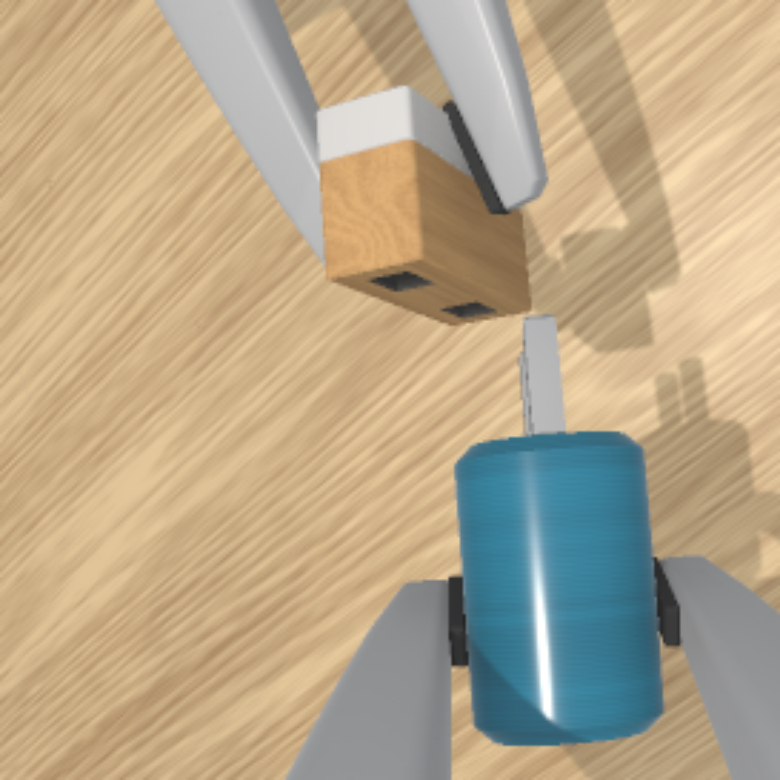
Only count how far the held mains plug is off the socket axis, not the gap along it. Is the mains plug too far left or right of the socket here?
right

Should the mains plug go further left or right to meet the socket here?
left

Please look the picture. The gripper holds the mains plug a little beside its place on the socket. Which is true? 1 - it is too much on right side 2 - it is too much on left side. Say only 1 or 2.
1

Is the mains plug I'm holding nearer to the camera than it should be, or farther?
It's nearer than it should be.
